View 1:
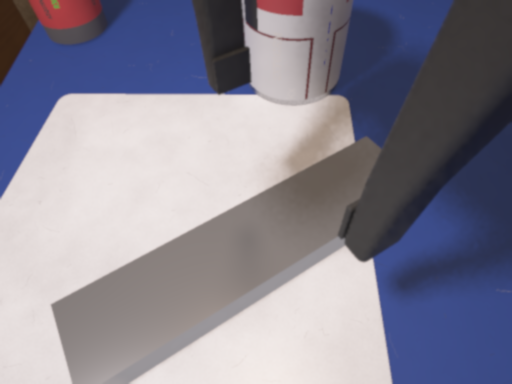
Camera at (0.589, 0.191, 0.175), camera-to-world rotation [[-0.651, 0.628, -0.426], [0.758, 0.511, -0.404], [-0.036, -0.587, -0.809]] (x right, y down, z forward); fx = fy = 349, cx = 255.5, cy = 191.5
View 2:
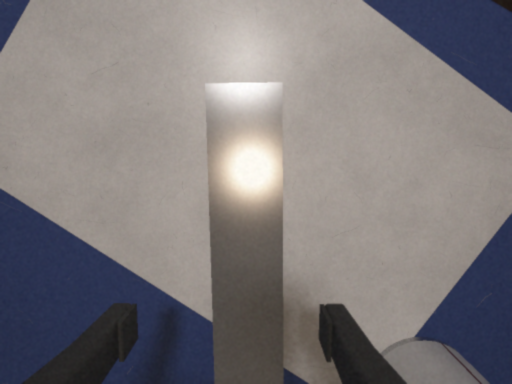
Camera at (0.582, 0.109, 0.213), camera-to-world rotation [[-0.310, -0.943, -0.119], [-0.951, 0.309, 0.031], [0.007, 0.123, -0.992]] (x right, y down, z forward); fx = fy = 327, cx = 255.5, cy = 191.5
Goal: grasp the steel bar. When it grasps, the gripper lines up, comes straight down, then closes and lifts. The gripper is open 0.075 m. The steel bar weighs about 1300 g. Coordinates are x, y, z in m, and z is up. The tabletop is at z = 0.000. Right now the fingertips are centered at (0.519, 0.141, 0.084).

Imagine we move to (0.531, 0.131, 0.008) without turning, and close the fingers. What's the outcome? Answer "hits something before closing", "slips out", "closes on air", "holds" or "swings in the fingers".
holds

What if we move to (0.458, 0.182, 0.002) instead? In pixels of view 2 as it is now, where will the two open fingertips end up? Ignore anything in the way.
(154, 356) and (263, 357)

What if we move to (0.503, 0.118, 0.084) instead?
(202, 340) and (381, 340)

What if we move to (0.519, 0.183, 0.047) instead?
(88, 307) and (229, 308)

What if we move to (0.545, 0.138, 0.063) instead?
(141, 245) and (300, 246)
